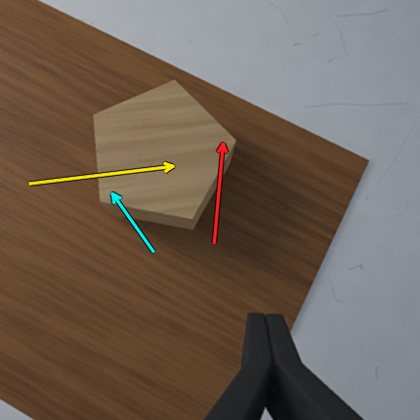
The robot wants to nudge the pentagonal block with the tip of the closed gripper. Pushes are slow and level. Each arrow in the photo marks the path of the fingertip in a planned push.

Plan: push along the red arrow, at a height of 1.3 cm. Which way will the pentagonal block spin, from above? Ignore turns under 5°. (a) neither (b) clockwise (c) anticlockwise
c
